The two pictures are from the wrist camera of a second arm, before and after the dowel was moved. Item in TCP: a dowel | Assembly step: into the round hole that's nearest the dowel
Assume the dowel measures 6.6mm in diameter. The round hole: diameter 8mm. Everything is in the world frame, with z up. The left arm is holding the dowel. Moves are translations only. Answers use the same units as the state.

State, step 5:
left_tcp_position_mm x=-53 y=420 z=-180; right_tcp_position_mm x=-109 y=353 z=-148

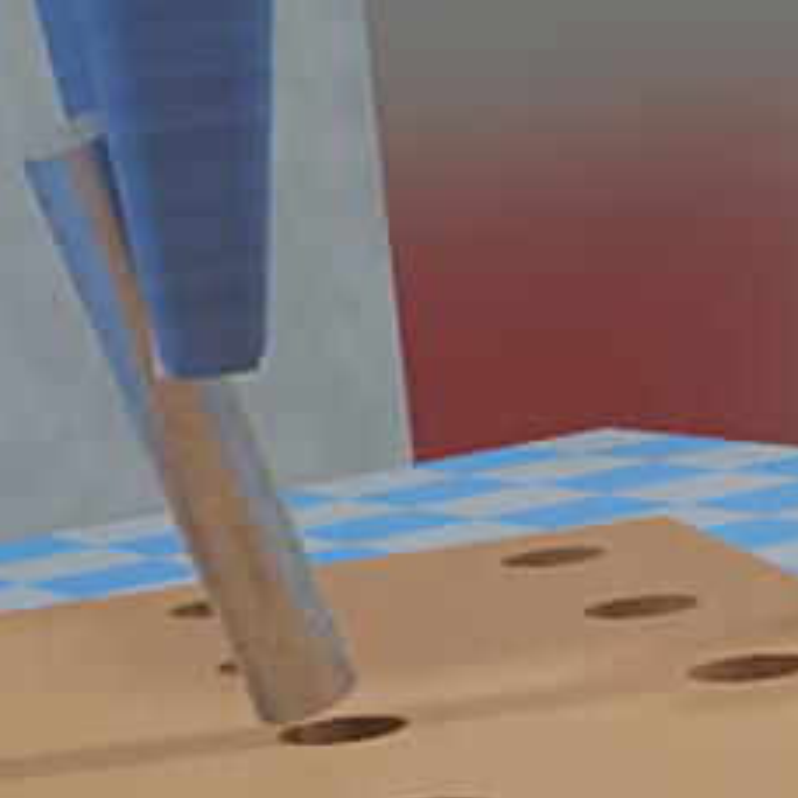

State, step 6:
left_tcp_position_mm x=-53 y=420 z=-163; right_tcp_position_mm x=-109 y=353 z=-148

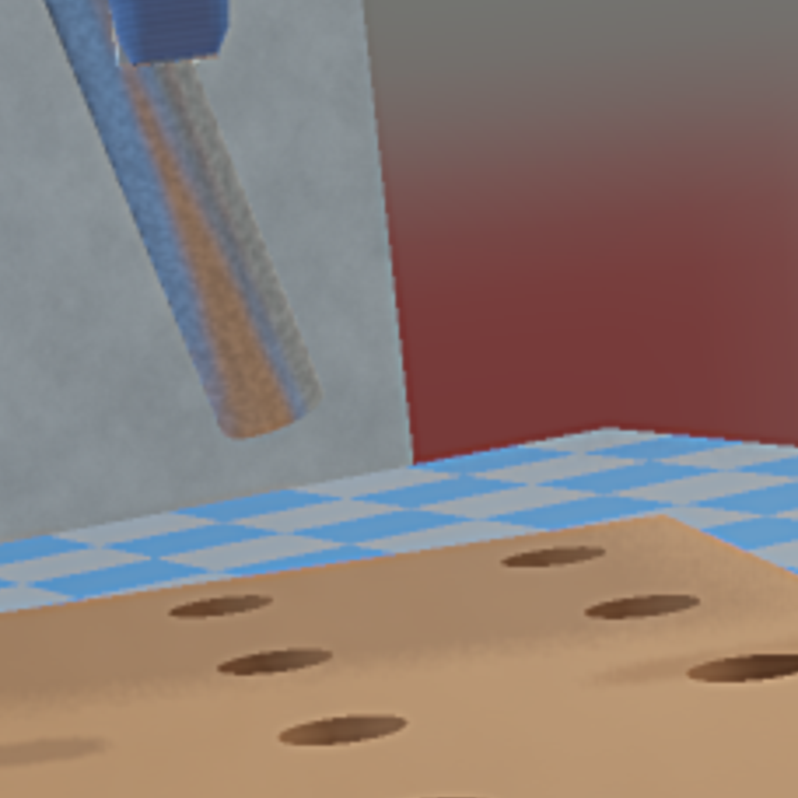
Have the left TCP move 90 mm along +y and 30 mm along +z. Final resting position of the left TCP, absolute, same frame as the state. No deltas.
x=-53 y=510 z=-133
